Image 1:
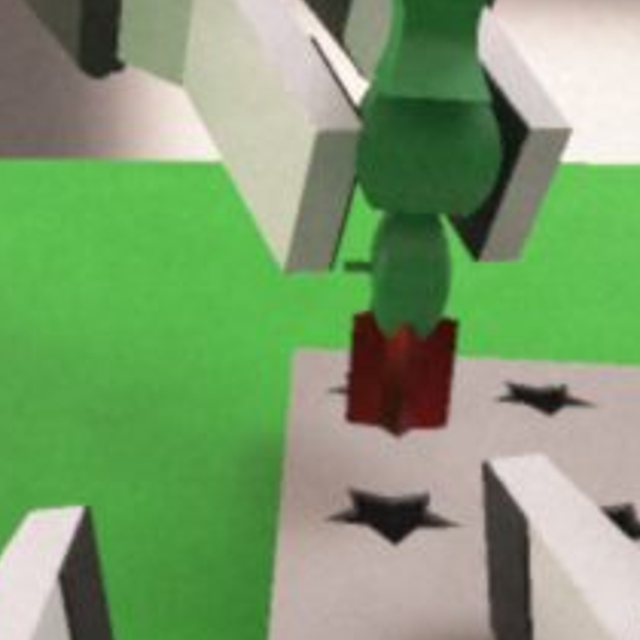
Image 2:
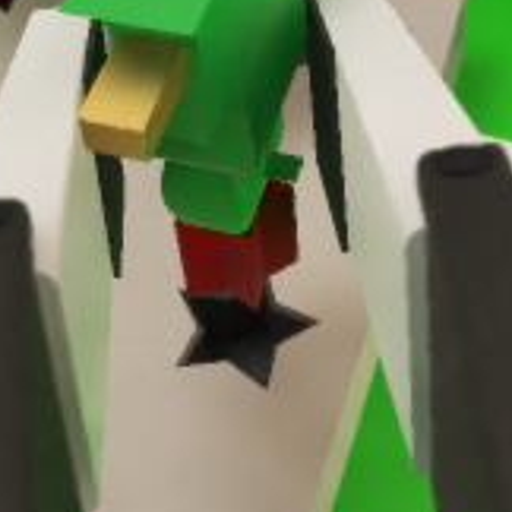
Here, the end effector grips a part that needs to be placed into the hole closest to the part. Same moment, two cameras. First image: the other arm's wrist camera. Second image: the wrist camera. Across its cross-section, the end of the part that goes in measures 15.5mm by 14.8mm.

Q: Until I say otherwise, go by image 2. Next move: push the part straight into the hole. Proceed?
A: Yes. It's lined up and straight, so slide it straight in.
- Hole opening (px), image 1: (391, 513)
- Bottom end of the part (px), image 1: (395, 420)
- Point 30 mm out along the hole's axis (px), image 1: (408, 328)
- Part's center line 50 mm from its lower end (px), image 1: (428, 67)
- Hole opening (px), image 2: (240, 324)
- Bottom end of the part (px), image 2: (238, 265)
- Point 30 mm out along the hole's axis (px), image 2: (225, 197)
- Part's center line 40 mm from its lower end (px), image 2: (211, 57)
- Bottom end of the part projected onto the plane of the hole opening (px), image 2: (245, 327)
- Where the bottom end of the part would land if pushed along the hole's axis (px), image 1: (386, 513)
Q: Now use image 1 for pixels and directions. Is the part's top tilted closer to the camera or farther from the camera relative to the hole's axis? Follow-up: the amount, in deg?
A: 0°
